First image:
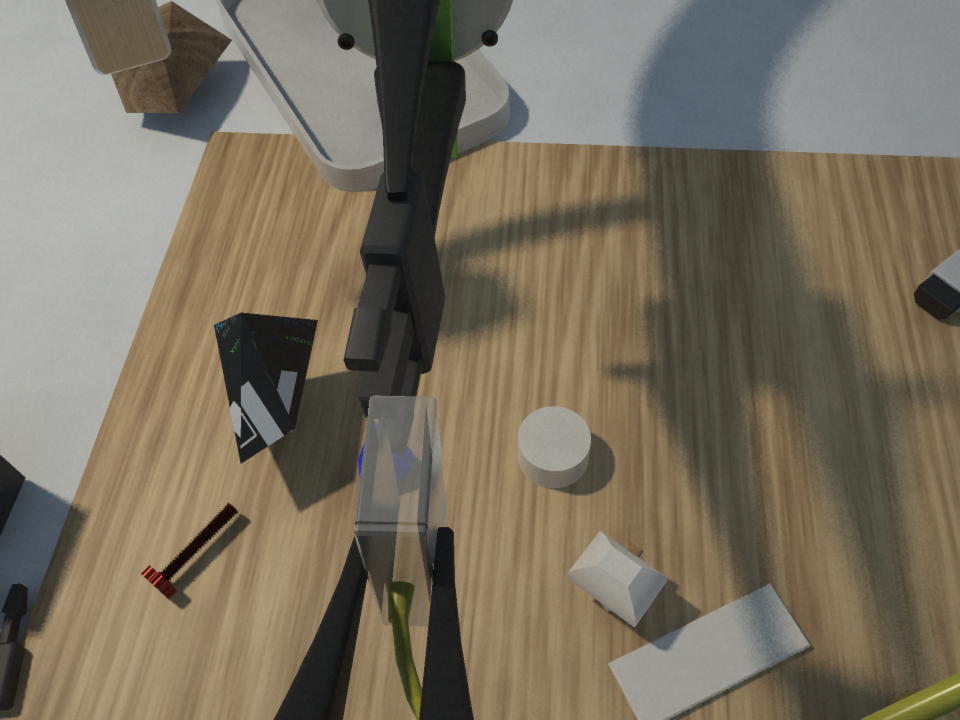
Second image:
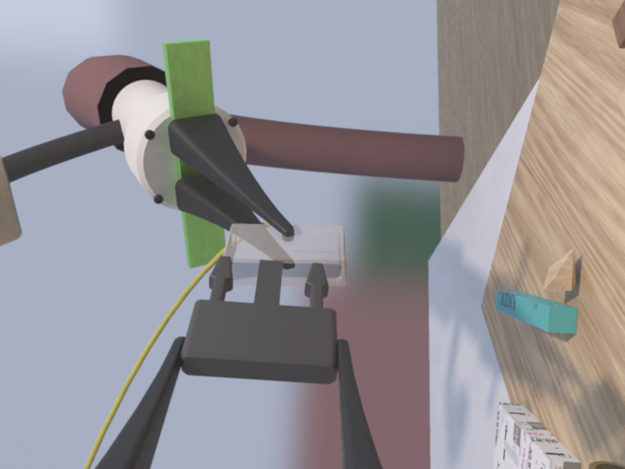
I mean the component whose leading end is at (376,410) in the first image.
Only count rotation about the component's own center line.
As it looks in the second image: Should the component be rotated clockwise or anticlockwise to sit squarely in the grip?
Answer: anticlockwise
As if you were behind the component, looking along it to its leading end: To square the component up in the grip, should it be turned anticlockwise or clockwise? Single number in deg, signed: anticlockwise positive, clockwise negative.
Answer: +4
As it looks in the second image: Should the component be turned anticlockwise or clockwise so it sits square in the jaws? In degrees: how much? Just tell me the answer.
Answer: 4° anticlockwise
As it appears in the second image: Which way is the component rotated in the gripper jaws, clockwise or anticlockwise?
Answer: clockwise
